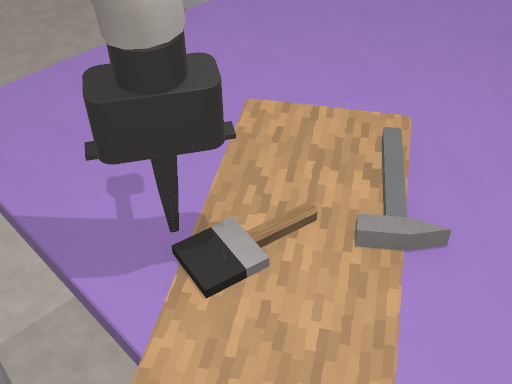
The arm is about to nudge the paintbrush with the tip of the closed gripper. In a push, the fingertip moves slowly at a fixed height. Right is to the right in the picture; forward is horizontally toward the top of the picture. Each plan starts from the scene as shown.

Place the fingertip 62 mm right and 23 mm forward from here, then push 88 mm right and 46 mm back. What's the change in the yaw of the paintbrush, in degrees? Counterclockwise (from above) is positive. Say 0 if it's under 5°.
-33

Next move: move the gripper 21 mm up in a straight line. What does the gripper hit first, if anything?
Nothing

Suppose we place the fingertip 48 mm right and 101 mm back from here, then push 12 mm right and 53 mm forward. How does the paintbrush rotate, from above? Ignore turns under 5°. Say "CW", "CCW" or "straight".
CW

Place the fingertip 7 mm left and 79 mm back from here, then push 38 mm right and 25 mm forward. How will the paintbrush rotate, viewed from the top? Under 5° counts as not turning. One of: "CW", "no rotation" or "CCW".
no rotation

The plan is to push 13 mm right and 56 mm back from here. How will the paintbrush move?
It slides, and turns counterclockwise by about 25° (seen from above).

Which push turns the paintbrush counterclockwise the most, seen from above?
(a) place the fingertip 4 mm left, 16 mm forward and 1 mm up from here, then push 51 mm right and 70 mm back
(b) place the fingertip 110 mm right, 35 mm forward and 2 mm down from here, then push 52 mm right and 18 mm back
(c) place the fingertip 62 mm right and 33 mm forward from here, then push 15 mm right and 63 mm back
(a)

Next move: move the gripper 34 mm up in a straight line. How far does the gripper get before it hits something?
All the way

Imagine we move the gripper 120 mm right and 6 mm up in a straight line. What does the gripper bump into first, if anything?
The paintbrush

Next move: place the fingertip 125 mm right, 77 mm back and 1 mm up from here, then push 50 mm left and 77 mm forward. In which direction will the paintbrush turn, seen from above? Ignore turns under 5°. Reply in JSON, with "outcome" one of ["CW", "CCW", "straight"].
{"outcome": "CCW"}

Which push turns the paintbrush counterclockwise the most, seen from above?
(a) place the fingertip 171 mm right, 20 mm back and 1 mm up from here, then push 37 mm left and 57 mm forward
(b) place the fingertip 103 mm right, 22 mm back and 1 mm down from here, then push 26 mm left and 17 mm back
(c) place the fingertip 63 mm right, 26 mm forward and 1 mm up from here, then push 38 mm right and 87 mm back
(a)

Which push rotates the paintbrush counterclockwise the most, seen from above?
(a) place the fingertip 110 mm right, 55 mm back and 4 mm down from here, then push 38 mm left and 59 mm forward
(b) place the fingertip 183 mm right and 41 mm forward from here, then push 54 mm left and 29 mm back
(a)
